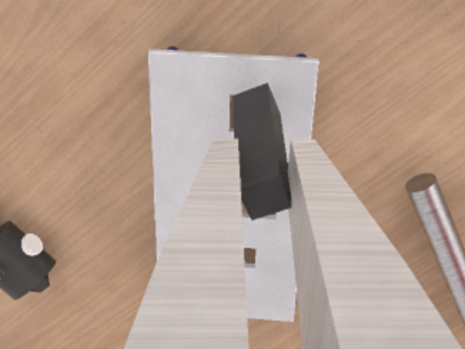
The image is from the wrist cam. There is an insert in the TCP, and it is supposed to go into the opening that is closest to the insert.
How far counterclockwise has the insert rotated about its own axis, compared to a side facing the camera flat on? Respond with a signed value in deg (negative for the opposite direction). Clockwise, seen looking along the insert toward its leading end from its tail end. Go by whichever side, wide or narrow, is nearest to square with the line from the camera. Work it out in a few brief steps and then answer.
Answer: Across its leading end, its midline runs from [241, 109] to [272, 98]
Square to the camera, that would run from [240, 105] to [273, 102]
So it's rolled about 16° counterclockwise
So: 16

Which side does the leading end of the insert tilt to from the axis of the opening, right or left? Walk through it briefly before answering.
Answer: Leading end at [256, 103]
50 mm back along its center line: [264, 186]
If it were straight, that would be at [245, 173]
The difference has a component of 20.7 px right
At about 3.61 px/mm, that's 20.7 / 3.61 = 5.7 mm
Its tail end leans asin(5.7 / 50) = 7° that way, so its leading end points left
So: Left

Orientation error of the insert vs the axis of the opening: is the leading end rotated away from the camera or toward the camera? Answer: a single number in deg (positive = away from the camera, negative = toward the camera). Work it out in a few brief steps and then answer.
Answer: If it were straight, the insert would be seen about 23° from end-on
It's seen about 27° from end-on
Its tail end leans 27 - 23 = 4° away from the camera, so its leading end points toward the camera
So: -4

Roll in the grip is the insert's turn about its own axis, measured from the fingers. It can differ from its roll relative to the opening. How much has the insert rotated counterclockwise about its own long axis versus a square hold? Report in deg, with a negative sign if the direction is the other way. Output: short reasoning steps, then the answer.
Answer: Across its leading end, its midline runs from [241, 109] to [272, 98]
Square in the fingers, that would run from [240, 103] to [273, 103]
So it's rolled about 23° counterclockwise
So: 23

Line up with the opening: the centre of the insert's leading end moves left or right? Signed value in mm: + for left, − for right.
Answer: 1.9

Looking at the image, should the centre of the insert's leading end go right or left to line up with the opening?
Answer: Left

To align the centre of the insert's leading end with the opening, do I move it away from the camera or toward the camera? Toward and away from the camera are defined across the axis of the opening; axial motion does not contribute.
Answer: Away

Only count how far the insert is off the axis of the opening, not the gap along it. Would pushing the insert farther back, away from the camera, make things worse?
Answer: No

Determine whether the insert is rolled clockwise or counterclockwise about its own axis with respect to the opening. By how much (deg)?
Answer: Counterclockwise, 23°

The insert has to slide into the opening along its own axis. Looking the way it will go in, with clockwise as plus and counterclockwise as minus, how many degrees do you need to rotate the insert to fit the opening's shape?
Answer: +23°

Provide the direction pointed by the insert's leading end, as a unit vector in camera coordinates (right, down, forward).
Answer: [-0.01, -0.58, 0.82]

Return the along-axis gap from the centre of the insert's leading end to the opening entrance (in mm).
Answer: 3.9 mm

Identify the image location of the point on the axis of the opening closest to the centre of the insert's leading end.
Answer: [248, 119]

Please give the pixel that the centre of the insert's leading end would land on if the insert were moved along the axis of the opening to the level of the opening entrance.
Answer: [257, 99]
